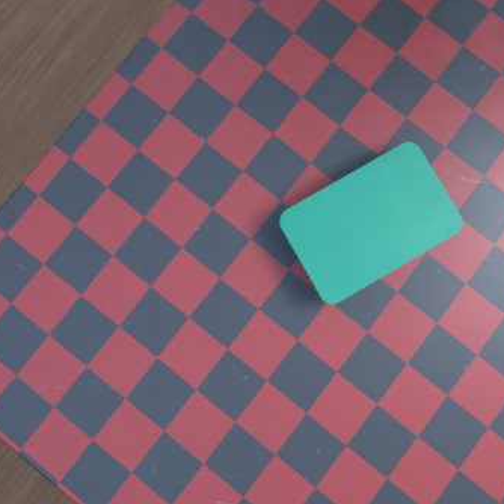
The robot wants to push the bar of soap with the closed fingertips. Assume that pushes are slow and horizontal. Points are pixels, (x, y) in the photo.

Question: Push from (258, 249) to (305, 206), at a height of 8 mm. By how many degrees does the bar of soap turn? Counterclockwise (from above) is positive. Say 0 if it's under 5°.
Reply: -25
